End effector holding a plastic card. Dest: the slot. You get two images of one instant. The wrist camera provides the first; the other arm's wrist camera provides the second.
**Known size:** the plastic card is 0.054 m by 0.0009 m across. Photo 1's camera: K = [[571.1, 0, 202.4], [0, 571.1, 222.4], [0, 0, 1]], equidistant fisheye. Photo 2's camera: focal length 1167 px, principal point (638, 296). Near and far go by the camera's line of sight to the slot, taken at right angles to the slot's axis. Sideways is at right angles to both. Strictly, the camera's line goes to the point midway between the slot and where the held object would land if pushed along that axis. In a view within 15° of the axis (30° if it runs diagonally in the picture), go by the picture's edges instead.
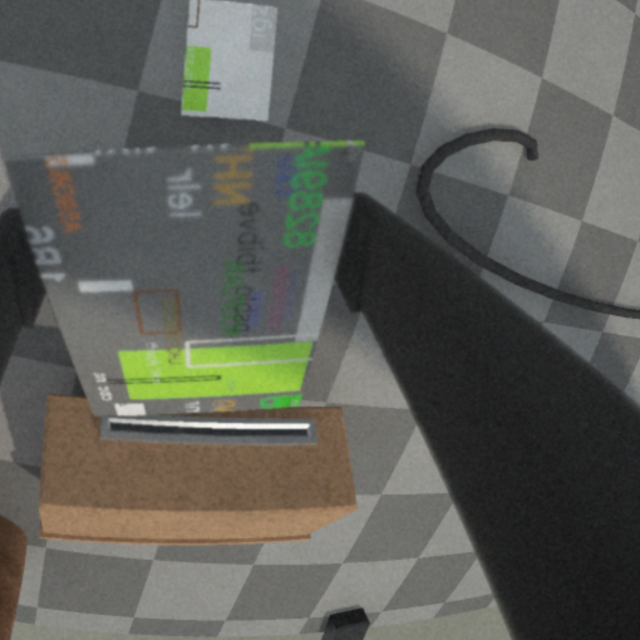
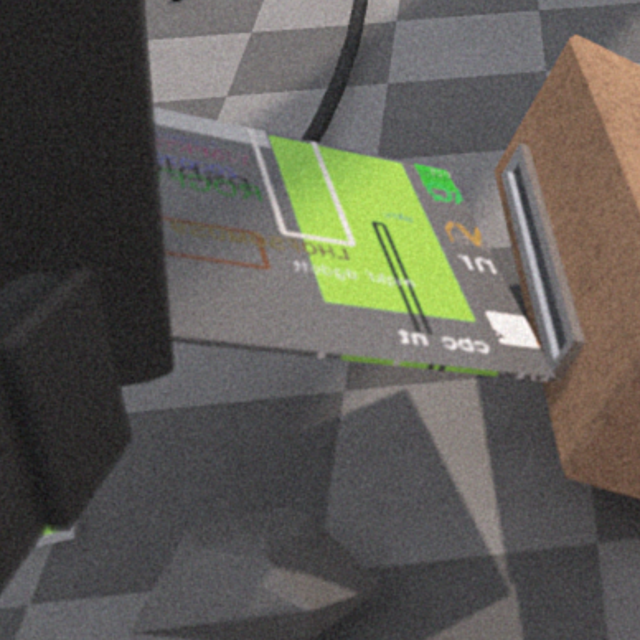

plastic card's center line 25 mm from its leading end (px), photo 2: (348, 241)
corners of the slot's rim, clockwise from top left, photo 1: (110, 420), (307, 427), (308, 434), (110, 428)
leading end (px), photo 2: (496, 266)
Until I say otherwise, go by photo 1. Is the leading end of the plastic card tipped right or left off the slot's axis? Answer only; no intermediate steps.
right
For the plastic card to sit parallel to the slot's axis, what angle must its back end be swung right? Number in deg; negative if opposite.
13
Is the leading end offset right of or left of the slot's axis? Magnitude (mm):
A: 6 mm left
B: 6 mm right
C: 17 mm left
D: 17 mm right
A
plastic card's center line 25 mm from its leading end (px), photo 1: (194, 364)
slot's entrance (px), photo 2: (533, 246)
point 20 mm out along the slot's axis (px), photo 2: (421, 203)
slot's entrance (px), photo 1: (213, 430)
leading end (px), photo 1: (196, 411)
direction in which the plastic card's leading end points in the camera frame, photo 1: [0.01, 0.70, 0.71]
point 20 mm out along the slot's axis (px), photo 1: (232, 402)
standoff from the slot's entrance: 6 mm
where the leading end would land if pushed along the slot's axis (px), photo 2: (530, 279)
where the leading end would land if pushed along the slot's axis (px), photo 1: (191, 419)
